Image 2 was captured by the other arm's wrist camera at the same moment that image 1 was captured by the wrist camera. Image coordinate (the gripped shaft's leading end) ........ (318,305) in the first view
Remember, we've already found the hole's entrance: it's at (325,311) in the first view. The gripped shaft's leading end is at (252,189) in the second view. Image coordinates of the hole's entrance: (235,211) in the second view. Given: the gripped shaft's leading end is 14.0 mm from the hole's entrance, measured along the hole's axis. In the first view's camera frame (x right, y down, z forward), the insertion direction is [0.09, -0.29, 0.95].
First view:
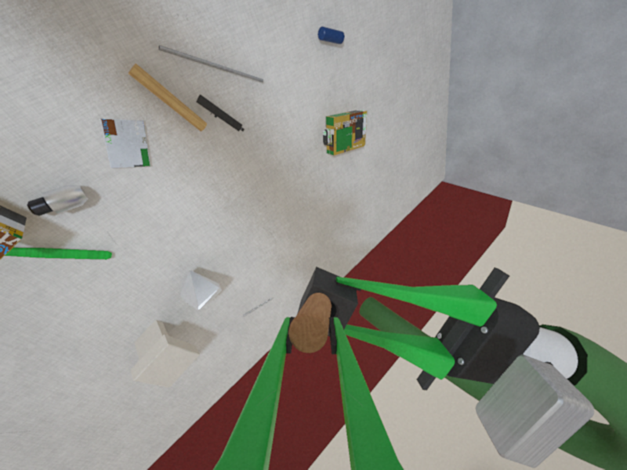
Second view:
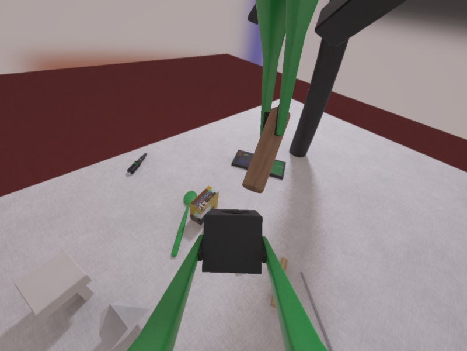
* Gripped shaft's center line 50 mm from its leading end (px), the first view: (310,326)
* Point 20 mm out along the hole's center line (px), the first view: (323,330)
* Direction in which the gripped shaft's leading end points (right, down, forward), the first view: [0.09, 0.08, 0.99]
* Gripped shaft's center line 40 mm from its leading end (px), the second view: (271,136)
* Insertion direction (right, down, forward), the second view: [-0.03, 1.00, -0.07]
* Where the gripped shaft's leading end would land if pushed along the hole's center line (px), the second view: (251,210)
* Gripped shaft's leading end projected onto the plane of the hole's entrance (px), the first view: (320,293)

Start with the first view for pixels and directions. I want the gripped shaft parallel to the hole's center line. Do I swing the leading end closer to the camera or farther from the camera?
Closer

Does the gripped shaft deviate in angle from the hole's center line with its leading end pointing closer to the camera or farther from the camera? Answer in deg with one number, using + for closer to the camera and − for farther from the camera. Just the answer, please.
-21

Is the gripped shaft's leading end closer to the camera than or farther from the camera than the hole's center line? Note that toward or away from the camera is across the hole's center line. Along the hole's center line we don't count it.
Closer

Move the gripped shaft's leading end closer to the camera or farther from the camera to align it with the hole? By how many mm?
Farther, 12.5 mm

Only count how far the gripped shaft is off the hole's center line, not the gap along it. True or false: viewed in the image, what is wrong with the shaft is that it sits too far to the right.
False

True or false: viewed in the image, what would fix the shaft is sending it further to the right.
True
